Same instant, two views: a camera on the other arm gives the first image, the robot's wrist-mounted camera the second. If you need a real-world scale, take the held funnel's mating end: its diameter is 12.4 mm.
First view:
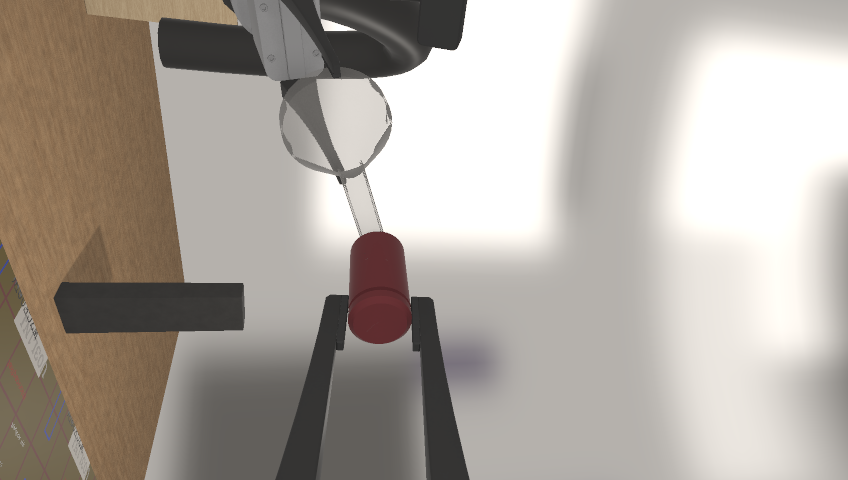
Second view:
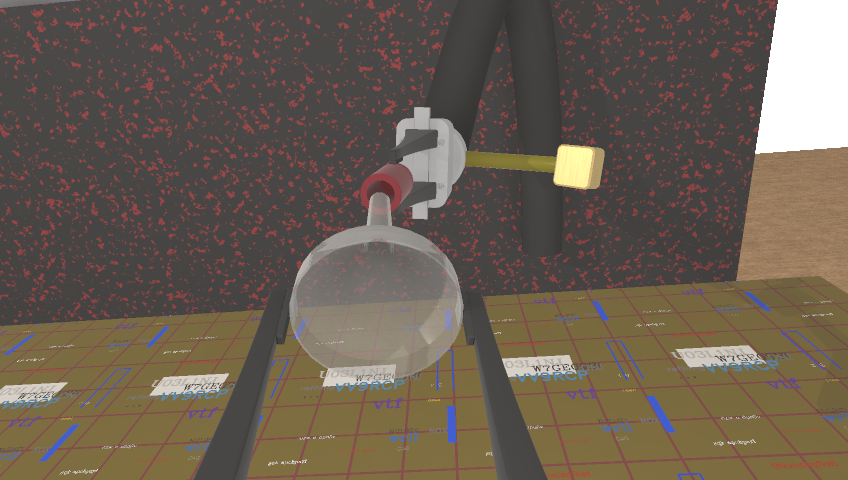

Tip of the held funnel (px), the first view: (372, 237)
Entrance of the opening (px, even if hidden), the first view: (377, 253)
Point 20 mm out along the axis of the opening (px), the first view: (376, 227)
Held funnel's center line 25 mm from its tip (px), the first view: (360, 199)
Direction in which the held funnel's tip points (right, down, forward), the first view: [0.28, 0.69, -0.67]
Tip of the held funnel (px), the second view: (379, 201)
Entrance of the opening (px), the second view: (380, 194)
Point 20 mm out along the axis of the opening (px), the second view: (371, 202)
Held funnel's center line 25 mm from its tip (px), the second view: (379, 224)
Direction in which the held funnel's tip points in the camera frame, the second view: [-0.07, -0.47, 0.88]
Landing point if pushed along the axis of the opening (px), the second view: (383, 197)
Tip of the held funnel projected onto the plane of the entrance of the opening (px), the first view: (373, 250)
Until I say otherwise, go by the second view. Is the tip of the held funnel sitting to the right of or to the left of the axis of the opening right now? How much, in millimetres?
1.5 mm right
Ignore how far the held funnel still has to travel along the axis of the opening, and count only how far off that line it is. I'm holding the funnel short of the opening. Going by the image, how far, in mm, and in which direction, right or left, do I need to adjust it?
1.5 mm, left
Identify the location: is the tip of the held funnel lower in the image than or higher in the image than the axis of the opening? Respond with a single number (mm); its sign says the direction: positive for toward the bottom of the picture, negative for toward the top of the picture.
1.7
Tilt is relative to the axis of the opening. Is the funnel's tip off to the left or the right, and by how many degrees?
The left, 11.1°
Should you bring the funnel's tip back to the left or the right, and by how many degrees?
The right, 11.1°
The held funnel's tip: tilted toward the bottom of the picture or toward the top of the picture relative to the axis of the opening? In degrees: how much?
11.9° up
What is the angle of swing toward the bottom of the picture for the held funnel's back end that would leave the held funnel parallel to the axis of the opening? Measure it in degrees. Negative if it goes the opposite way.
-11.9
